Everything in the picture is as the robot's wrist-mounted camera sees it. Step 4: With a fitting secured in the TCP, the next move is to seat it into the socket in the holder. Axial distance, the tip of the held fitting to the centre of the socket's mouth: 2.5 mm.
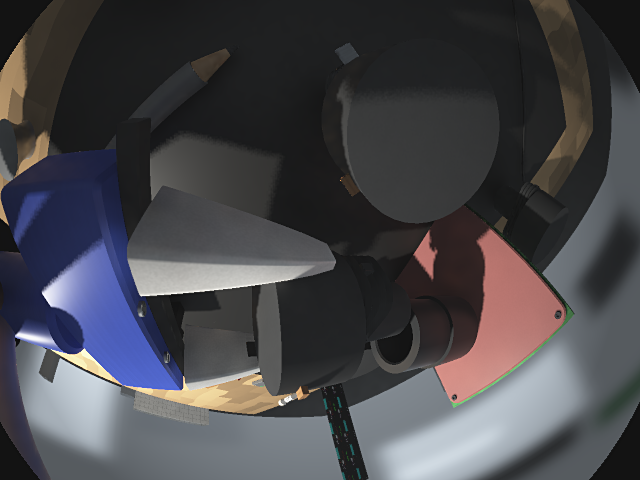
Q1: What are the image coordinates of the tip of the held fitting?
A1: [393, 307]
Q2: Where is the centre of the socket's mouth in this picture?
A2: [391, 336]
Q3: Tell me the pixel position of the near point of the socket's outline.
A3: [411, 336]
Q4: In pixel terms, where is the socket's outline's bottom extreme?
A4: [391, 362]
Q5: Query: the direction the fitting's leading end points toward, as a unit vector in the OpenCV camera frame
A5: [0.92, 0.04, 0.40]
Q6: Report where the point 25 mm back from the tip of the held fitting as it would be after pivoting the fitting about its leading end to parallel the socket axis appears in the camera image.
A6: [352, 307]
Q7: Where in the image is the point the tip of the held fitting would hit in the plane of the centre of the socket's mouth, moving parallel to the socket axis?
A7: [396, 307]
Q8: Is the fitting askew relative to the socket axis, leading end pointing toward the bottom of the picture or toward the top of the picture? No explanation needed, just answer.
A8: up
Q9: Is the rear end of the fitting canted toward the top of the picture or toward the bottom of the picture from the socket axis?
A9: down
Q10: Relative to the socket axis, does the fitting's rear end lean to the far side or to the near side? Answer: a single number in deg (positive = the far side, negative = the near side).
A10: -1
